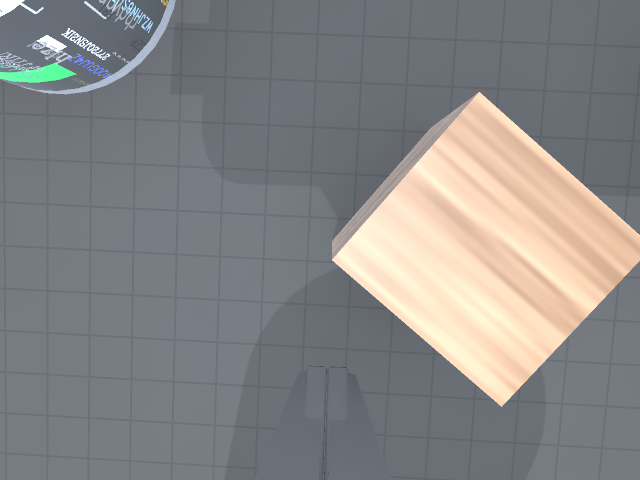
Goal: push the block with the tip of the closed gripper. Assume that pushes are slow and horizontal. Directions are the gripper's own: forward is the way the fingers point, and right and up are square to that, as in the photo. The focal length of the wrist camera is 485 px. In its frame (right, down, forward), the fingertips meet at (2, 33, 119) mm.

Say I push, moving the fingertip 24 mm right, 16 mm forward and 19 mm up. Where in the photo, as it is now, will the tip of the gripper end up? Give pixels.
(431, 278)

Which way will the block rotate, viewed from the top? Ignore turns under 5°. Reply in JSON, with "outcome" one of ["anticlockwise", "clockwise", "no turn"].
{"outcome": "no turn"}

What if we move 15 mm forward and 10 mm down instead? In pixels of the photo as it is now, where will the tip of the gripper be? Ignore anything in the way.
(328, 346)

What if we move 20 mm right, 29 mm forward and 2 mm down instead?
(398, 294)

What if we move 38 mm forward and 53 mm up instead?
(336, 102)

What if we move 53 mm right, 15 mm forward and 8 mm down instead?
(518, 350)

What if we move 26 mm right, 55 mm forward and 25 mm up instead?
(424, 164)

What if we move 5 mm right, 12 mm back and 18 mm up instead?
(352, 380)
